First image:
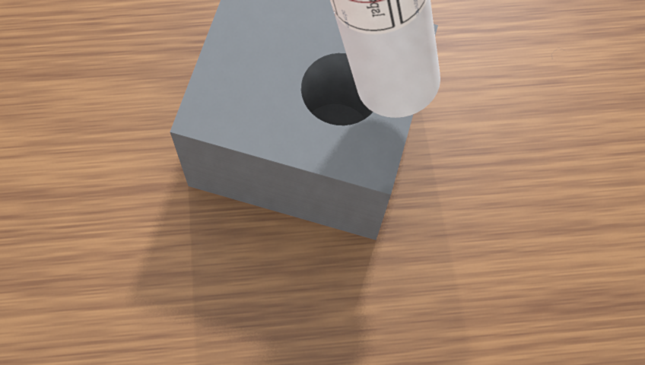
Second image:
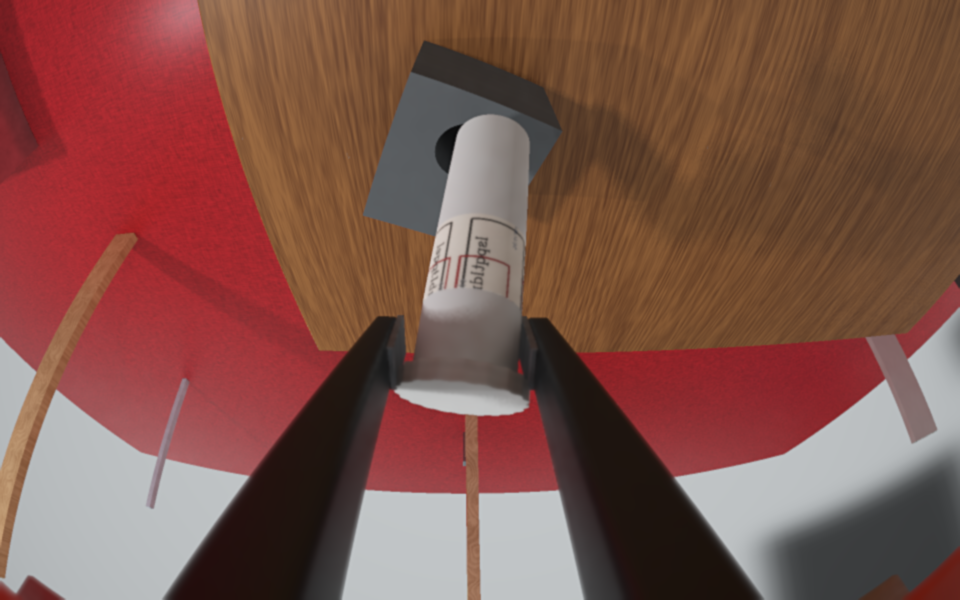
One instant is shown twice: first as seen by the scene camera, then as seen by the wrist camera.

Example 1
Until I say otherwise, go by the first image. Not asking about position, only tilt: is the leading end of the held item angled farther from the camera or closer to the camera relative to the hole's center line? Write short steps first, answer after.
Leading end at [398, 82]
30 mm back along its center line: [387, 31]
If it were straight, that would be at [410, 38]
The difference has a component of 4.3 px farther from the camera
At about 2.86 px/mm, that's 4.3 / 2.86 = 1.5 mm
Its rear end leans asin(1.5 / 30) = 3° that way, so its leading end points closer to the camera
=> closer
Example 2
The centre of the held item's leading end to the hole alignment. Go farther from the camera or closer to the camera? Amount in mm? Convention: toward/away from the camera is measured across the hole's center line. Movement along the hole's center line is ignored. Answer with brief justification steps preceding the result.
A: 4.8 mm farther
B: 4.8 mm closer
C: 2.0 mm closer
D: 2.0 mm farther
The first image: leading end at [398, 82], hole at [341, 88]
The second image: leading end at [493, 141], hole at [467, 152]
Let g be the gap along the axis, d the offset away from the first image's camera, and s the offset to the right in the first image
s ≈ 19.4 mm
In the first image it looks 4.3 mm out along the axis: 0.44 g + 0.89 d - 0.06 s = 4.3
In the second image it looks -4.3 mm out along the axis: 0.49 g - 0.25 d - 0.84 s = -4.3
Solving: g = 22.1 mm, d = -4.8 mm
=> A
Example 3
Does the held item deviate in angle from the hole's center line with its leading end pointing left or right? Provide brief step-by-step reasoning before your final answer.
Leading end at [398, 82]
30 mm back along its center line: [387, 31]
If it were straight, that would be at [410, 38]
The difference has a component of 23.1 px left
At about 3.26 px/mm, that's 23.1 / 3.26 = 7.1 mm
Its rear end leans asin(7.1 / 30) = 14° that way, so its leading end points right
=> right
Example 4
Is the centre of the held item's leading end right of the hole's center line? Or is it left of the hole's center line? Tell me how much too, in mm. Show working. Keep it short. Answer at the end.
Leading end at [398, 82], hole at [341, 88]
Gap along the axis ≈ 21.9 mm
Pushed straight in, it lands at [391, 109]
Its miss has a component of 53.5 px right
Scale that way ≈ 2.75 px/mm
Offset = 53.5 / 2.75 = 19.5 mm
=> 19.5 mm right
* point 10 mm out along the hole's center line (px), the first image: [342, 76]
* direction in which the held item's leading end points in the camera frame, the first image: [0.19, 0.42, 0.89]
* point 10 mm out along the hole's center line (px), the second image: [466, 163]
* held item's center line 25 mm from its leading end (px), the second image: [487, 187]
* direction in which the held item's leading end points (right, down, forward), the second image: [0.10, -0.88, 0.47]
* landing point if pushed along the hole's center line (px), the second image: [490, 118]
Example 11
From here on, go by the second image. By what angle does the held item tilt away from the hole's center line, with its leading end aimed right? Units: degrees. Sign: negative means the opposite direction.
7
